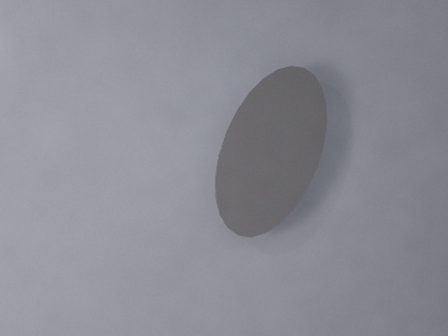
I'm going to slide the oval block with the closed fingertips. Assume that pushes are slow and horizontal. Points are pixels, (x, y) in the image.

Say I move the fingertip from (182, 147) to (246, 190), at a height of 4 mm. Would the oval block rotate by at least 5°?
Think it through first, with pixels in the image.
In the image, it goes mostly right.
The center of mass is at (269, 150).
The push's line passes below the center of mass.
Pushing right, below the center of mass, turns it counterclockwise.
Answer: Yes.
